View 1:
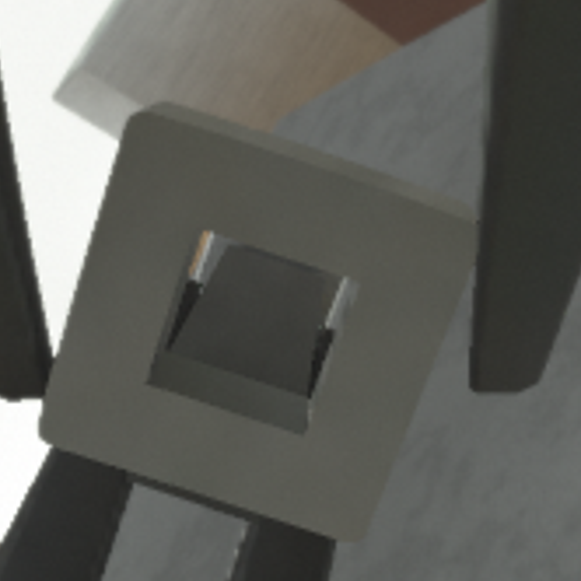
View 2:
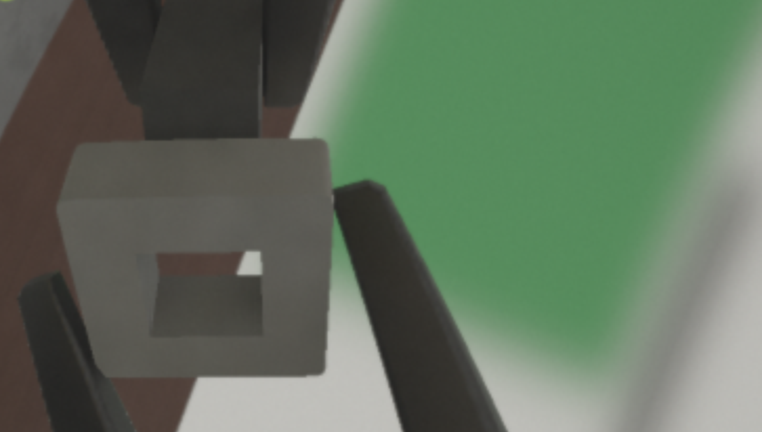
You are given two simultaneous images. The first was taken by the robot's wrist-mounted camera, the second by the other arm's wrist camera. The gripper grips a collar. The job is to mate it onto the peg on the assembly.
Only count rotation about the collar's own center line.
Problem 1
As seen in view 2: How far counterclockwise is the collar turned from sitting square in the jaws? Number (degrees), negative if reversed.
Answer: -20
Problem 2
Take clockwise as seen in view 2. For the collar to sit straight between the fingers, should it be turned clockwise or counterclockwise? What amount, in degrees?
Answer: counterclockwise, 20°
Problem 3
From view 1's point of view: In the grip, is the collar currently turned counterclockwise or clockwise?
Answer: clockwise
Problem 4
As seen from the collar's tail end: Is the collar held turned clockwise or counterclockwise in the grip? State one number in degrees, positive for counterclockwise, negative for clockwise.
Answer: -20
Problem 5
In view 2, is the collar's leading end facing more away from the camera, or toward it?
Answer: away
